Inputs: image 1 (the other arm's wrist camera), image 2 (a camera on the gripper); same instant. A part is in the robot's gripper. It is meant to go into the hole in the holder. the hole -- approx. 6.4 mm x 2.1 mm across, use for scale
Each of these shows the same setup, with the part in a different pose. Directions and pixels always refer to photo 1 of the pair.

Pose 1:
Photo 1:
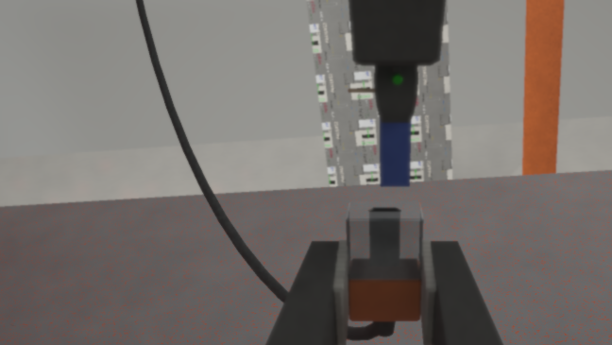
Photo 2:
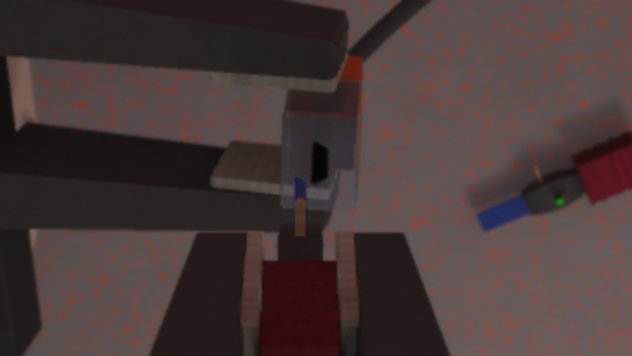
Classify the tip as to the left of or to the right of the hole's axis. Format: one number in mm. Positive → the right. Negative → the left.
2
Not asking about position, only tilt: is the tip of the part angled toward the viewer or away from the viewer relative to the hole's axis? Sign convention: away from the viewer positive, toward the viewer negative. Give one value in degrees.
-3
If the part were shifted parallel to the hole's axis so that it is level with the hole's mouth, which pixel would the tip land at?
(394, 213)

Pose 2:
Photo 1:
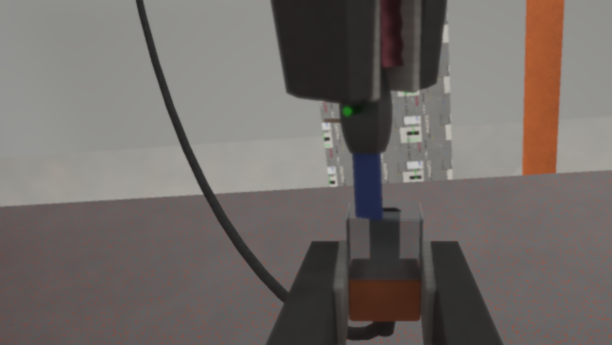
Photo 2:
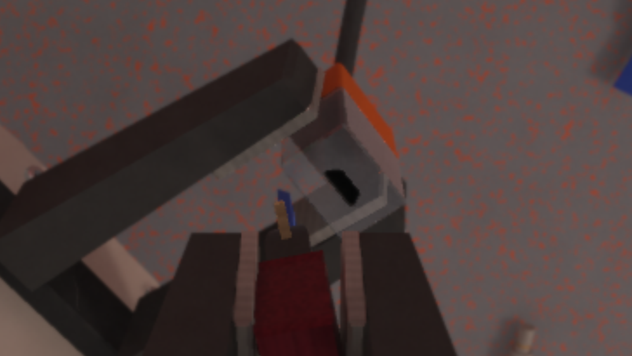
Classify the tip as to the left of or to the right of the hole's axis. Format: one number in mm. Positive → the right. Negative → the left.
-3
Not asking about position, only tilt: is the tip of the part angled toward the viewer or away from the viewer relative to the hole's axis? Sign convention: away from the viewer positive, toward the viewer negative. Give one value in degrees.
-5
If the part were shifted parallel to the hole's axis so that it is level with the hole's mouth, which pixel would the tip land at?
(370, 223)
